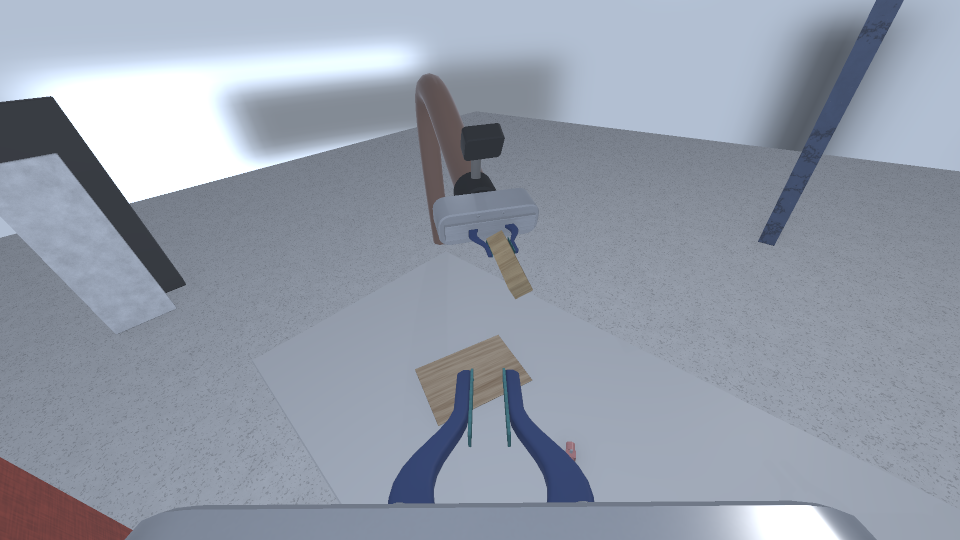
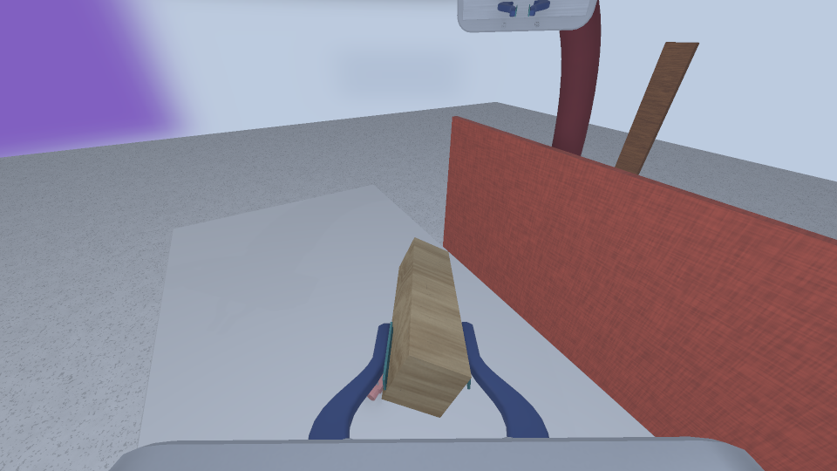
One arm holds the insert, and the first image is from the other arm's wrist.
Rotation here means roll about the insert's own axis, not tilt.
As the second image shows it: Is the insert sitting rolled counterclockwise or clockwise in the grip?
Clockwise
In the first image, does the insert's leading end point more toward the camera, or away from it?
Toward
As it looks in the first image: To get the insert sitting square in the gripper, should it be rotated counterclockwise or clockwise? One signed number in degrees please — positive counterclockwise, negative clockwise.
-27
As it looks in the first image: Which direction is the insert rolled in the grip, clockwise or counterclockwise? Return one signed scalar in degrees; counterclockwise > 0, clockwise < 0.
27
